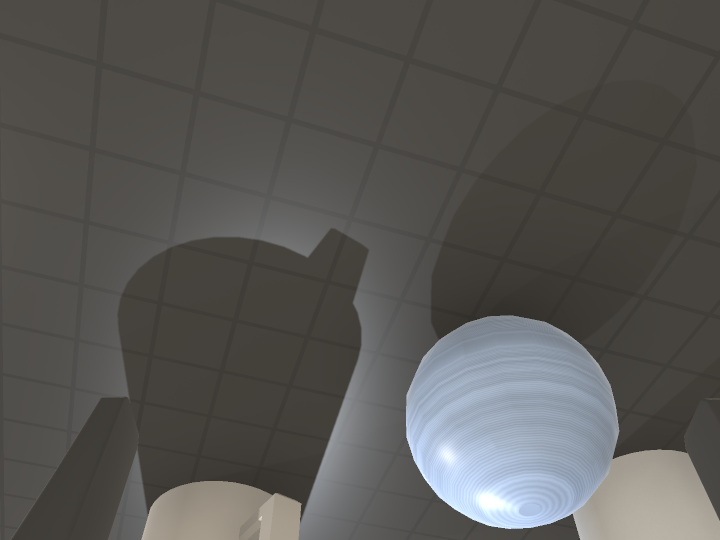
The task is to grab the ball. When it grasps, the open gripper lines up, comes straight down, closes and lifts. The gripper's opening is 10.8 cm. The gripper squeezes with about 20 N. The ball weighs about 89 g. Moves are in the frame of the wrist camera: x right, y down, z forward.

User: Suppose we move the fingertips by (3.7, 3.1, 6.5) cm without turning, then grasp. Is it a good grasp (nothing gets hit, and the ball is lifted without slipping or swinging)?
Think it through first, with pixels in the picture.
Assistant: Open fingertips: (339, 473) and (707, 474)
Their height above the table: 5.5 cm
Way in: clear.
The fingers overlap it by 1.1 cm from their tips.
They meet a corner or a slope.
That's too steep for friction to hold.
Answer: No

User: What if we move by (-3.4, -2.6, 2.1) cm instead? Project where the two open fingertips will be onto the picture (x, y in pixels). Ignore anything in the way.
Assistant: (17, 281) and (496, 283)
